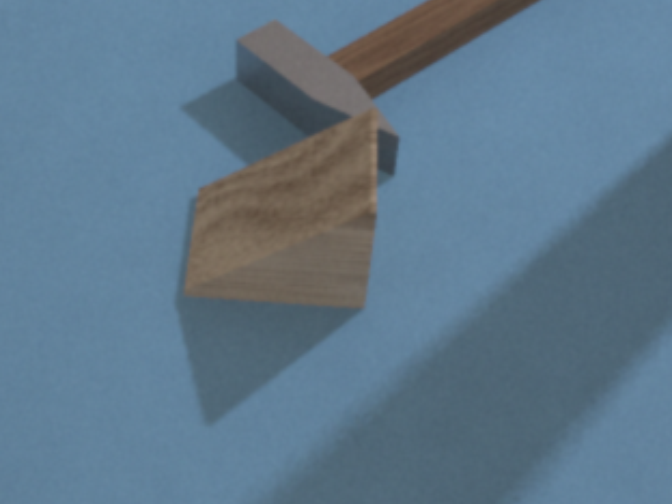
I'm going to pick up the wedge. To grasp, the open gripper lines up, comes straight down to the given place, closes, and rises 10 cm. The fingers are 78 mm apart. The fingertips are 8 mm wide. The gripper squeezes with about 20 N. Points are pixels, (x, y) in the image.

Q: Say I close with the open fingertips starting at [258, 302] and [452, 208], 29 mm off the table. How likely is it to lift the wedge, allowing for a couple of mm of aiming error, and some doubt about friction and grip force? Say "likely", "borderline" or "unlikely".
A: unlikely
